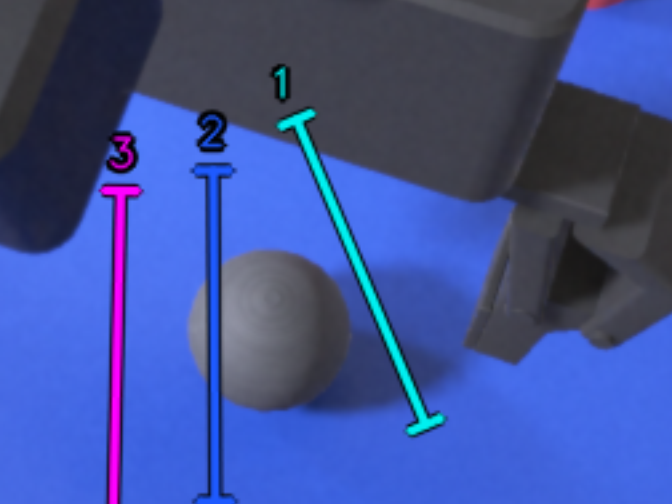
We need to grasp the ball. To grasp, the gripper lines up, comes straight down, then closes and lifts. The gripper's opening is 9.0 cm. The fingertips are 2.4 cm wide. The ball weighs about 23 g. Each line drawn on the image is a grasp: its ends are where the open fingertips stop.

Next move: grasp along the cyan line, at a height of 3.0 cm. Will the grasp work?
No.
